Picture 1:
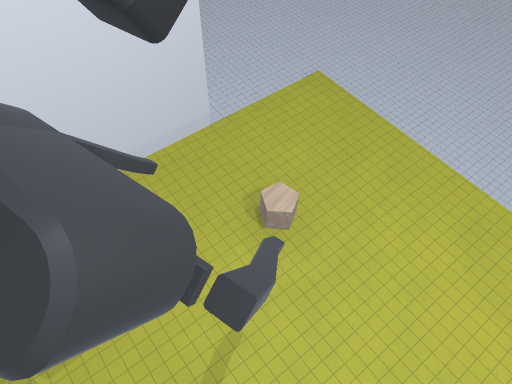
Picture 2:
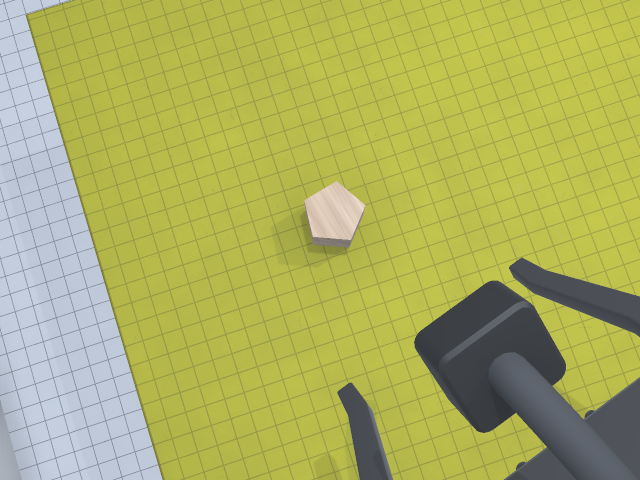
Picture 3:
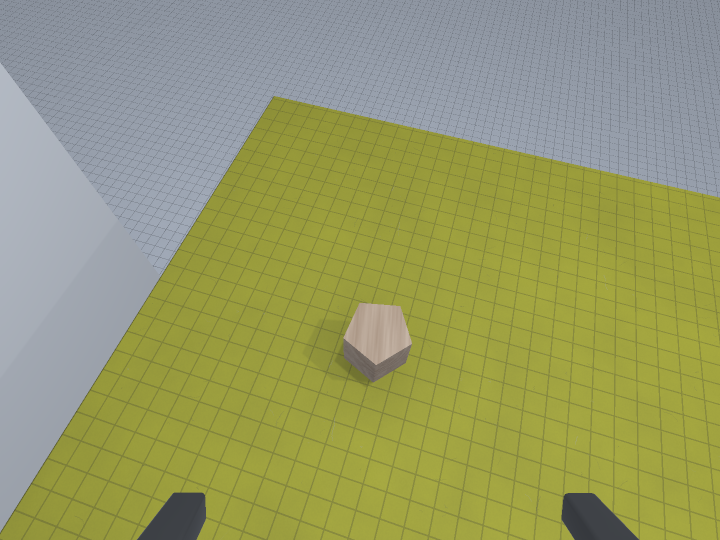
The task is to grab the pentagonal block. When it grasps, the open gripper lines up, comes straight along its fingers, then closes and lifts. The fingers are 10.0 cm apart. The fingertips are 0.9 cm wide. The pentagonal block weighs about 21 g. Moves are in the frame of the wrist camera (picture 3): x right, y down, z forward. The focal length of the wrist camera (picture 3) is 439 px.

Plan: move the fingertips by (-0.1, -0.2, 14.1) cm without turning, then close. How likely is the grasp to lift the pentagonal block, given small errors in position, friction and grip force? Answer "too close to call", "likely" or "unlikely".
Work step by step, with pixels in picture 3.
Open fingertips: (286, 376) and (452, 377)
Their height above the table: 0.9 cm
Way in: clear.
The fingers overlap it by 0.6 cm from their tips.
They only catch its edge, so the first finger pushes it aside.
Answer: unlikely
